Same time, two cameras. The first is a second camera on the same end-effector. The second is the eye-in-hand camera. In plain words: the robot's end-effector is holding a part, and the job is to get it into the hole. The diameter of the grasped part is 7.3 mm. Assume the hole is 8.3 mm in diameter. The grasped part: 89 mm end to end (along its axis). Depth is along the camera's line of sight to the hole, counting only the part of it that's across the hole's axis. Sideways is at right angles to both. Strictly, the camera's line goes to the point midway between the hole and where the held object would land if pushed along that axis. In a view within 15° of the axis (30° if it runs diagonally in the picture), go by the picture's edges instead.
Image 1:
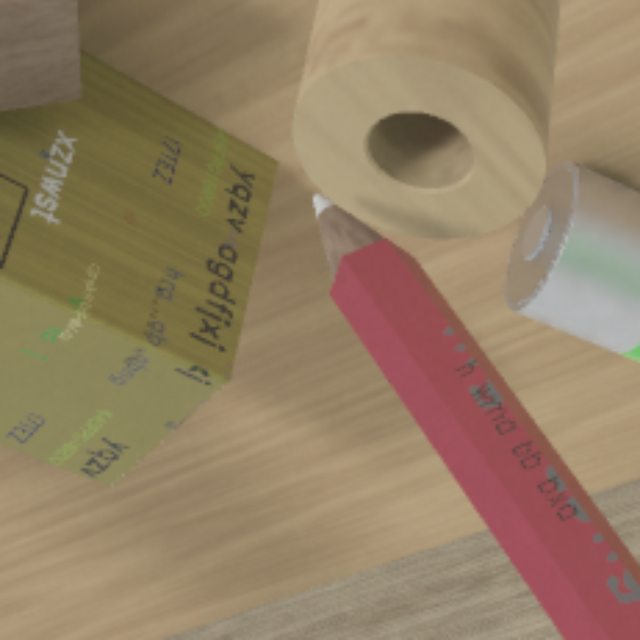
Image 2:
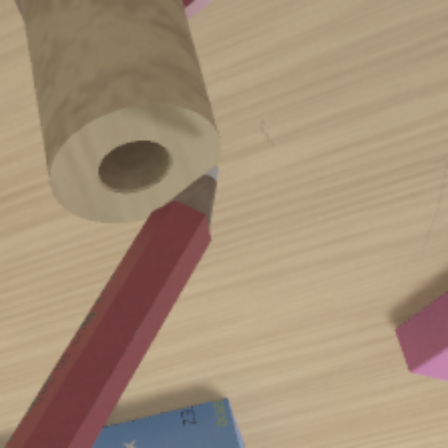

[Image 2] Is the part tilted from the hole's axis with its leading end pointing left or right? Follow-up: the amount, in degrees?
30 degrees right
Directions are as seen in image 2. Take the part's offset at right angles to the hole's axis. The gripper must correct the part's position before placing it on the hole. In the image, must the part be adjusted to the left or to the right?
To the left
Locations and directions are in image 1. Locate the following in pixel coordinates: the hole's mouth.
[420, 153]
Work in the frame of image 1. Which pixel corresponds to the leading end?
[317, 197]
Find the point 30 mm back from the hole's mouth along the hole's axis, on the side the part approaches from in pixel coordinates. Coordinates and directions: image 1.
[373, 460]
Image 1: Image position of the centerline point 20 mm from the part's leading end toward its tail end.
[430, 357]
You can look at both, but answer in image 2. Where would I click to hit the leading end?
[216, 168]
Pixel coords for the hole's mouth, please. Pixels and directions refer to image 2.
[134, 167]
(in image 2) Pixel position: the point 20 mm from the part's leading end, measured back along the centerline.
[145, 286]
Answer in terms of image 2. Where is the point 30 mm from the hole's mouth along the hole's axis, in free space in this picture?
[179, 380]
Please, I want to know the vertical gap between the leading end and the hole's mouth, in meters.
0.002
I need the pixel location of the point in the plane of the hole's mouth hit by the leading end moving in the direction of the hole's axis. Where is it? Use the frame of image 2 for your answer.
[211, 153]
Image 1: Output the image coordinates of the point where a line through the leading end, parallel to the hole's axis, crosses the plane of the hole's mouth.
[321, 175]
